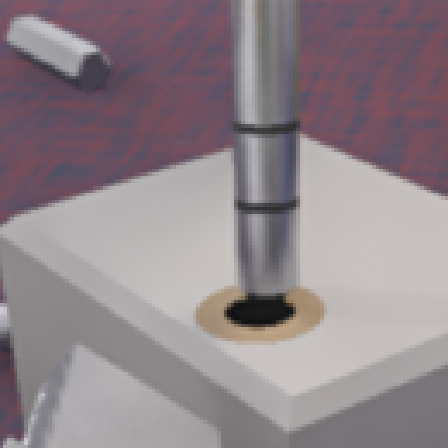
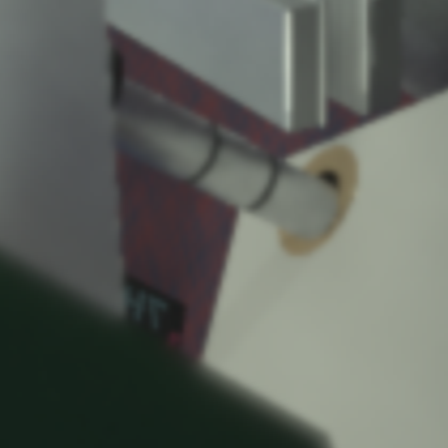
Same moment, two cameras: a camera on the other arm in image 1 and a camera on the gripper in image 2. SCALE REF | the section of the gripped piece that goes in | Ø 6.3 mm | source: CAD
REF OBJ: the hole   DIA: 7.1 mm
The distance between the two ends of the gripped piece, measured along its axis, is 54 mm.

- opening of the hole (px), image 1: [260, 311]
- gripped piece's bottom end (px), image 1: [267, 292]
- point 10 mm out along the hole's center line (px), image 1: [256, 217]
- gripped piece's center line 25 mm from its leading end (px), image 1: [265, 36]
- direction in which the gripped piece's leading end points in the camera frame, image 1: [0.03, 0.90, 0.43]
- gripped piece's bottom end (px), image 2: [322, 214]
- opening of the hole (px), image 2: [317, 200]
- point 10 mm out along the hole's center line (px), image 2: [242, 157]
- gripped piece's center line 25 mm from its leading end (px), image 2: [131, 119]
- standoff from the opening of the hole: 0 mm
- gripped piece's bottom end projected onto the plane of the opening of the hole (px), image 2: [325, 216]
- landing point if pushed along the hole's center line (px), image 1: [267, 296]
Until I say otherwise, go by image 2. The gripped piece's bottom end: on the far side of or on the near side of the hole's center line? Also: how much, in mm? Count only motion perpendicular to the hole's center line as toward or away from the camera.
near side, 3 mm
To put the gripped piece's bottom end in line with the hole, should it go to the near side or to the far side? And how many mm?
far side, 3 mm
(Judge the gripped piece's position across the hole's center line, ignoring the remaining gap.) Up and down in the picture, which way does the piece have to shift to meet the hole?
Up
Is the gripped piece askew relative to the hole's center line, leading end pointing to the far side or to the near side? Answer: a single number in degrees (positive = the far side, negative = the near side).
7
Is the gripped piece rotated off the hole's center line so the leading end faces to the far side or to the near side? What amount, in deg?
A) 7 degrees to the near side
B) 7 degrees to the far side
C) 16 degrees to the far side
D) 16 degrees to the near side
B
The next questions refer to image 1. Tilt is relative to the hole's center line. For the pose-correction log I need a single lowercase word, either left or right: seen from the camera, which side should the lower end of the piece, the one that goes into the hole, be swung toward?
right
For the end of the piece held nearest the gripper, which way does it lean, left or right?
right
